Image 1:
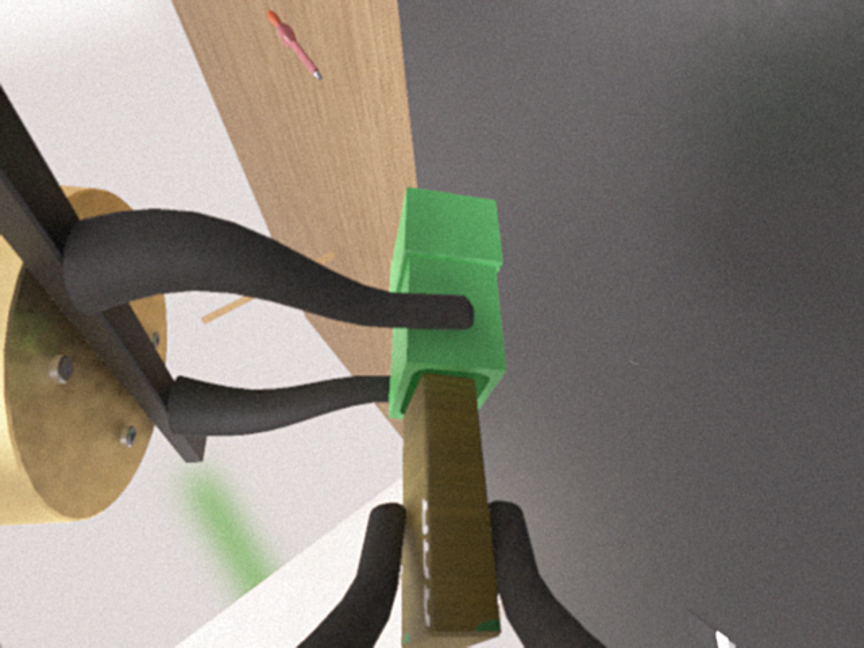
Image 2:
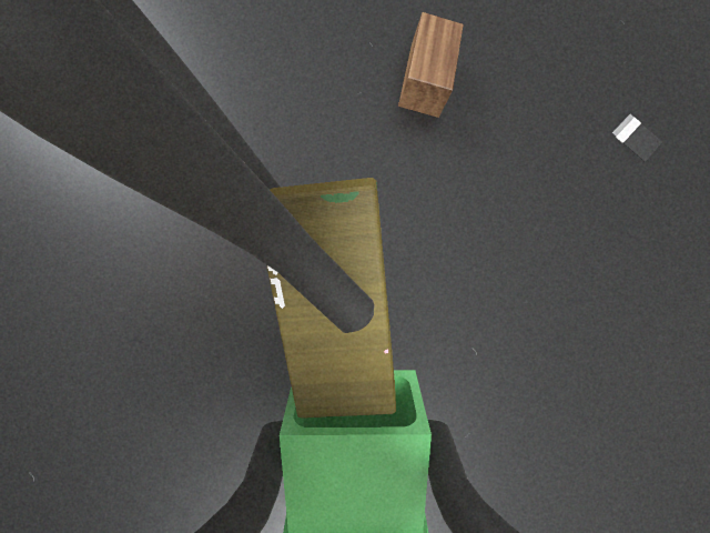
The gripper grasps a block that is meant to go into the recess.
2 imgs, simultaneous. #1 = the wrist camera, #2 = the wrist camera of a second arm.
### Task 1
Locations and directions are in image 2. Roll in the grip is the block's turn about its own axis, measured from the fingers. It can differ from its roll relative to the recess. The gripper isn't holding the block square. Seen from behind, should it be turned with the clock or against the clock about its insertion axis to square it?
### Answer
It should be turned against the clock.
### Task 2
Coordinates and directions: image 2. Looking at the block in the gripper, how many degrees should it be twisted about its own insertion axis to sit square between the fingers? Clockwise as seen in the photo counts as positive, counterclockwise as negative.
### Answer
-17°
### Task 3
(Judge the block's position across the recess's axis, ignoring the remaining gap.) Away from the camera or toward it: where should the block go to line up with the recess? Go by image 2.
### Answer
Away from it
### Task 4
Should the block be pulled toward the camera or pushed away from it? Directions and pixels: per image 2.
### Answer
pushed
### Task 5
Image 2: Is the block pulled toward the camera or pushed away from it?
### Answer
pulled
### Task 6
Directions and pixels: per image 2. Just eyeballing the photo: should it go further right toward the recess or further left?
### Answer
It should go further right.
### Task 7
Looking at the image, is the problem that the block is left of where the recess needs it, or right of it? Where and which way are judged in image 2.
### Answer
It's left of it.
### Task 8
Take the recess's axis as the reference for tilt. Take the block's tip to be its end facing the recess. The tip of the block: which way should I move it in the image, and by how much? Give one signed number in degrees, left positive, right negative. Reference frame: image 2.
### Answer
6°
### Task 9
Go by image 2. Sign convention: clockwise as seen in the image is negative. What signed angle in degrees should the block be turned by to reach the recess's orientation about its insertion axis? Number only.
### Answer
4
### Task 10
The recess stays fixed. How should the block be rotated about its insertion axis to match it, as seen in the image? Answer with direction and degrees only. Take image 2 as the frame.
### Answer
counterclockwise 4 degrees
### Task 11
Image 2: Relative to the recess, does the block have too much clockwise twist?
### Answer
Yes.
